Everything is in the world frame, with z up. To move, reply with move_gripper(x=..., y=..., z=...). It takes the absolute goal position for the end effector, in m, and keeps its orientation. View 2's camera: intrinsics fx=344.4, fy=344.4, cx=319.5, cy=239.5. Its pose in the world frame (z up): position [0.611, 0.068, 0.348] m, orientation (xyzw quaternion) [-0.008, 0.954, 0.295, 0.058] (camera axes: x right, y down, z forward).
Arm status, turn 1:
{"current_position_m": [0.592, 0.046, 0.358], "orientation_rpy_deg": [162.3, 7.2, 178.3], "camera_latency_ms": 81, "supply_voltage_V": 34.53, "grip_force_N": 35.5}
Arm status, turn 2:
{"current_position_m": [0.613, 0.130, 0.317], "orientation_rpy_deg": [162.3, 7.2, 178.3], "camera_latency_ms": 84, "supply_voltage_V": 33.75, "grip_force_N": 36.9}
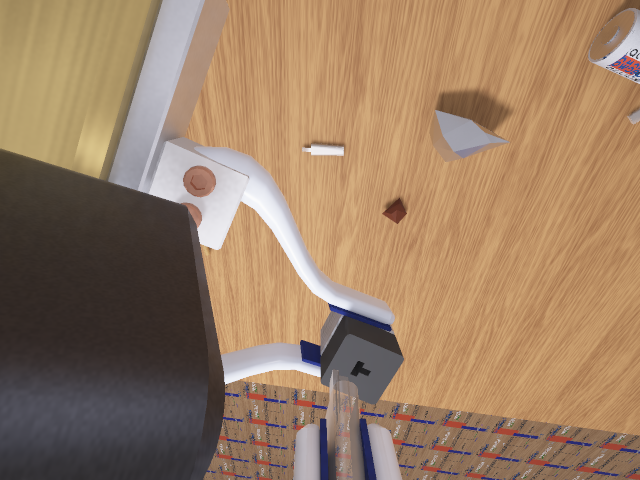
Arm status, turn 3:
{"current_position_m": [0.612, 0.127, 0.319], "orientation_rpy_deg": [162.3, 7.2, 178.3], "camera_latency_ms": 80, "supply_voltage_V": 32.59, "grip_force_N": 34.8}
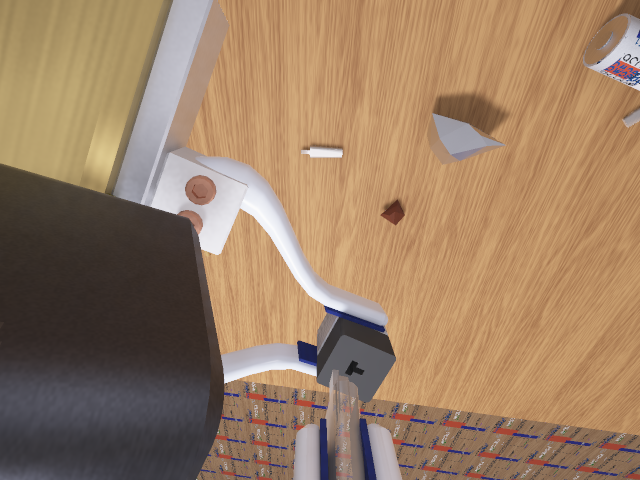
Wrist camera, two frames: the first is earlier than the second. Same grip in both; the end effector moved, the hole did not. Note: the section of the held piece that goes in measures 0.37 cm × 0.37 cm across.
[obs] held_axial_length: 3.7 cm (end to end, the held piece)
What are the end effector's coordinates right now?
[0.612, 0.127, 0.319]
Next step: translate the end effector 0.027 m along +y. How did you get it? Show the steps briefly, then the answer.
Now at [0.612, 0.127, 0.319]
Move by [0.000, 0.027, 0.000]
x: 0.612 + 0.000 = 0.612
y: 0.127 + 0.027 = 0.154
z: 0.319 + 0.000 = 0.319
Answer: move_gripper(x=0.612, y=0.154, z=0.319)
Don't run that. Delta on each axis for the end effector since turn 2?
[-0.001, -0.003, 0.002]
